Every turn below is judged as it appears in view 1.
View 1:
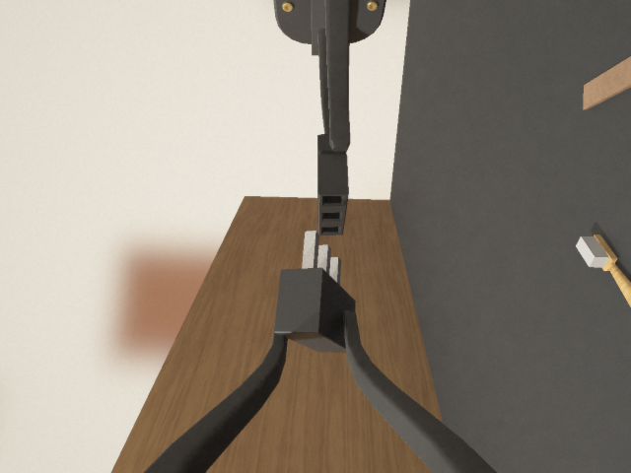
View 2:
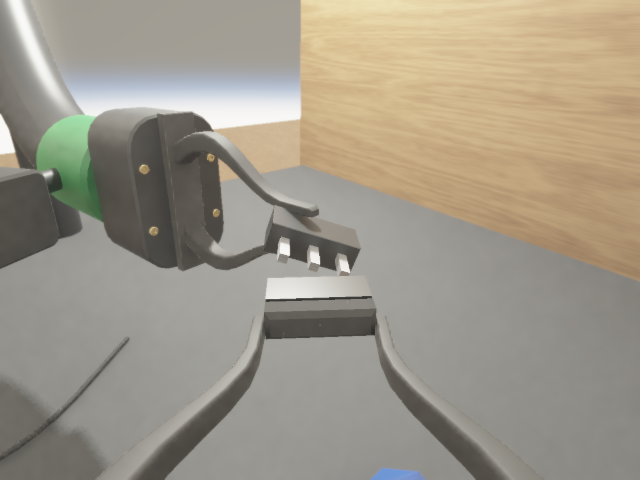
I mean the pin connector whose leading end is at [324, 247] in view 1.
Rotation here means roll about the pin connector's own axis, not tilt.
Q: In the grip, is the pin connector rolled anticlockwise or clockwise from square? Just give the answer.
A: anticlockwise
